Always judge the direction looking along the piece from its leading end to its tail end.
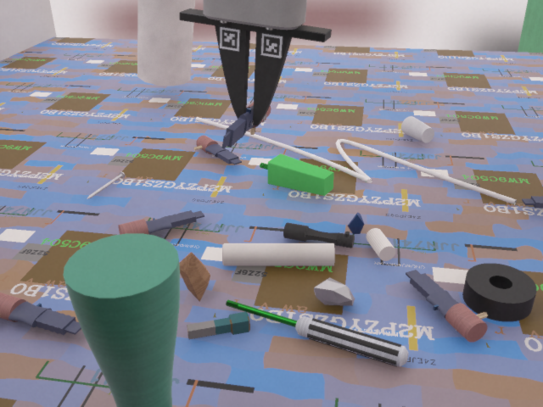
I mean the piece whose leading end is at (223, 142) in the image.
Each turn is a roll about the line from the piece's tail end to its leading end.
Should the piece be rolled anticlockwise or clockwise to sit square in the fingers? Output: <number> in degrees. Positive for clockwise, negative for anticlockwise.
-8
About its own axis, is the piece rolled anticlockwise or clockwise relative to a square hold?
Clockwise
